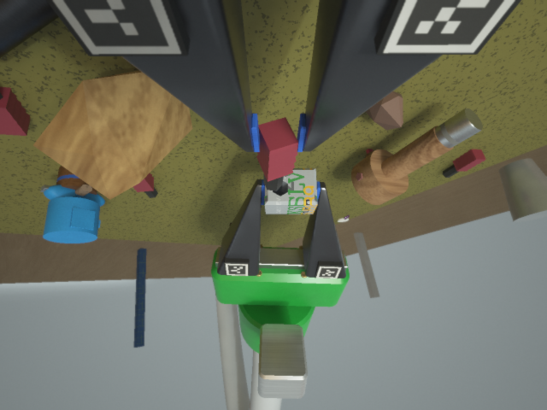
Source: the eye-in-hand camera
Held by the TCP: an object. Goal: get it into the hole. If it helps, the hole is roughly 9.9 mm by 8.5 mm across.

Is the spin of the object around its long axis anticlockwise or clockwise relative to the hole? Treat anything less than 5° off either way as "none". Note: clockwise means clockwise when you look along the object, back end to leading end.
Anticlockwise

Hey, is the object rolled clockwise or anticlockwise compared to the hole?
Anticlockwise

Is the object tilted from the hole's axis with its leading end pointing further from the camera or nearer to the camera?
Nearer

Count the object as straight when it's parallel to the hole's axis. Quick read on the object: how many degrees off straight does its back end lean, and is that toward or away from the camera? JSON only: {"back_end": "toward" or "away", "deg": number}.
{"back_end": "away", "deg": 6}

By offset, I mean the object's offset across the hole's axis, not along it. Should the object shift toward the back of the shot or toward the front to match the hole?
Toward the back

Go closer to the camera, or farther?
Farther.

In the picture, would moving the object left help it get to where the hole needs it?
No

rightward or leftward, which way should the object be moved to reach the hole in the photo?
rightward
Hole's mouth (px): (280, 187)
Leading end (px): (272, 183)
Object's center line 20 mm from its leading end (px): (275, 163)
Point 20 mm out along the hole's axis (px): (281, 173)
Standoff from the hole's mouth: 10.7 mm
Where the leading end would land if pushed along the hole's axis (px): (273, 190)
